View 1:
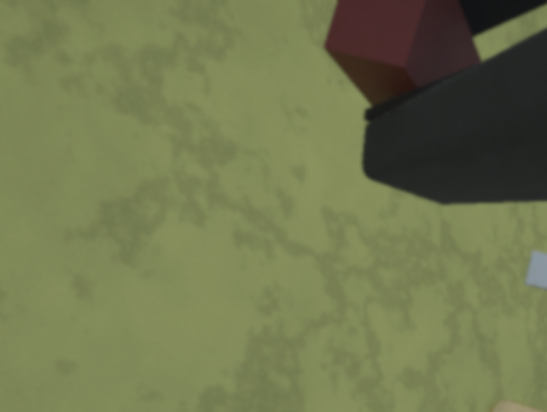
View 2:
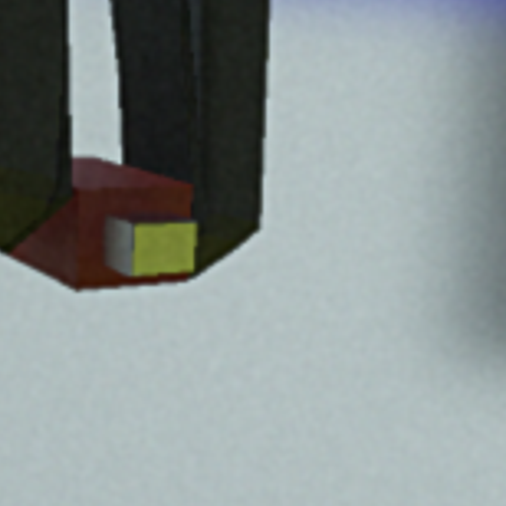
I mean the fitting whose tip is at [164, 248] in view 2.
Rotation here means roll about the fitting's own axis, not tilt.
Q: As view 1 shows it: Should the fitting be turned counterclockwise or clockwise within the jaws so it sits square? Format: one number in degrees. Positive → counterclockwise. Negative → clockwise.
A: 13.3
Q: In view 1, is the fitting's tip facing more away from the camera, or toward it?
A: away
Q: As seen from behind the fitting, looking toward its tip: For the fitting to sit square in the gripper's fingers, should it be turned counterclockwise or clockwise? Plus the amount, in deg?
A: counterclockwise, 13.3°
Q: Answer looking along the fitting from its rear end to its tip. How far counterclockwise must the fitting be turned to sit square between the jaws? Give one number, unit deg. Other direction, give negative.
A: 13.3
